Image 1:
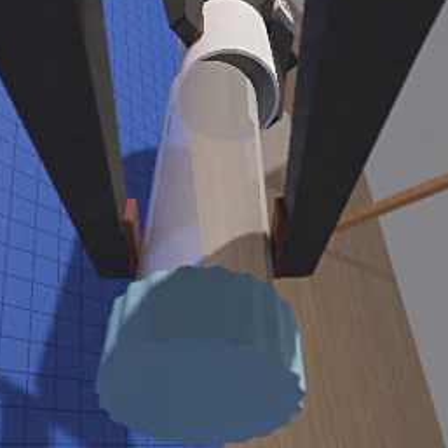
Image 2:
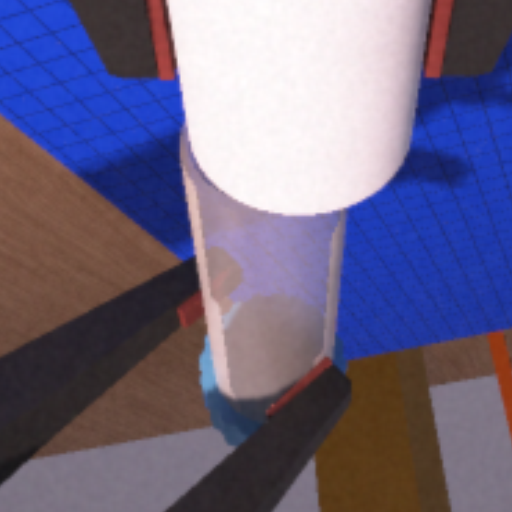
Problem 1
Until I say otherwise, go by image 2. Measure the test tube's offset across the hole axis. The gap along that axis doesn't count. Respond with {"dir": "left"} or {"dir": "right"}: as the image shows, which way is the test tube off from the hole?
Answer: {"dir": "left"}

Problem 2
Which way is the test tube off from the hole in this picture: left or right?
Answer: left

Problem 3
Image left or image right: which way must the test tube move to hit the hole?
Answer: Image right

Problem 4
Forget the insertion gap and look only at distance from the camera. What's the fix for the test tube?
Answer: Move it toward the camera.

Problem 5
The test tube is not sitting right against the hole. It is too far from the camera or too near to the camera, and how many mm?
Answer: Too far from the camera, by 2.5 mm.

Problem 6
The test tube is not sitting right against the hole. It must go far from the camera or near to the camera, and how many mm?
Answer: Near to the camera, by 2.5 mm.
